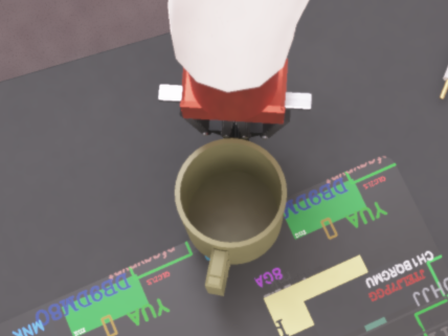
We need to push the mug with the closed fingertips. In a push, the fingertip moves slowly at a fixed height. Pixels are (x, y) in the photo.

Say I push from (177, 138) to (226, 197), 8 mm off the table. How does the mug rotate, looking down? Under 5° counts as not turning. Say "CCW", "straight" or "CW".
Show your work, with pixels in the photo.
In the photo, it goes mostly down.
The center of mass is at (230, 214). Projected to the push's height, it's at (231, 221).
The push's line passes right of the center of mass.
Pushing down, right of the center of mass, turns it clockwise.
Answer: CW
